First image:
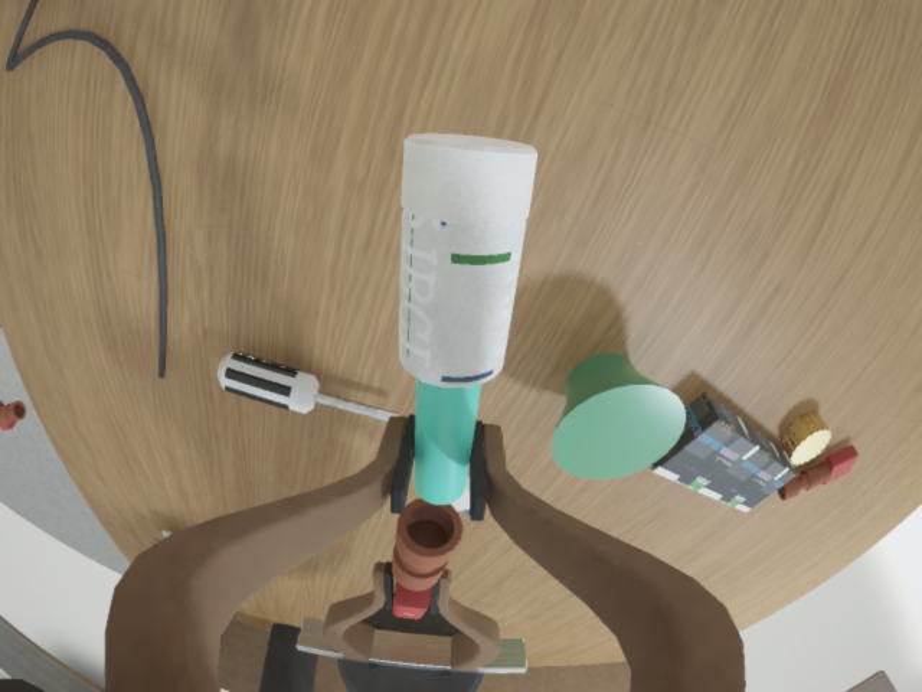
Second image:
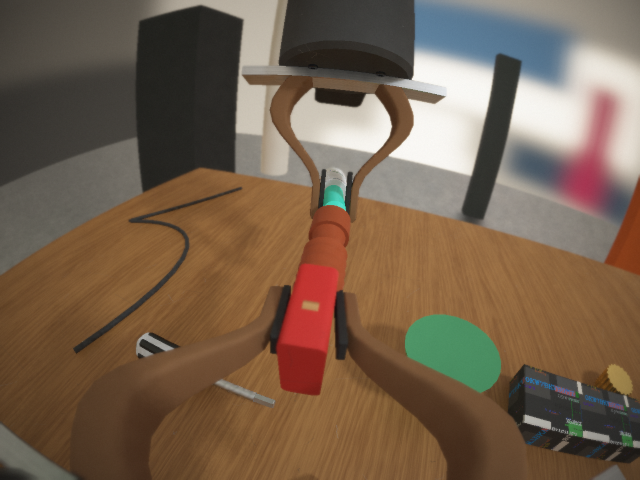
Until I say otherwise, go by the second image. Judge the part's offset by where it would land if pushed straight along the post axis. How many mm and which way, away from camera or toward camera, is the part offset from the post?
1.4 mm toward the camera.

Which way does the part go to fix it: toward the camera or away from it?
Away from the camera, 1.4 mm.

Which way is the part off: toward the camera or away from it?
Toward the camera, 1.4 mm.

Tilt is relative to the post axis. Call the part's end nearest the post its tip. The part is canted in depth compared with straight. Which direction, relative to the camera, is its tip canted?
Toward the camera

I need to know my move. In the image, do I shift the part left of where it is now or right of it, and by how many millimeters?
Right of it, 1.2 mm

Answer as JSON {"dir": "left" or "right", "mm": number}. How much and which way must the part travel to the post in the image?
{"dir": "right", "mm": 1.2}

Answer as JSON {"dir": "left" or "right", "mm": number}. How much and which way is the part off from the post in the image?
{"dir": "left", "mm": 1.2}

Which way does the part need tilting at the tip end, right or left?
Left

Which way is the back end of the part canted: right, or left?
It's canted left.
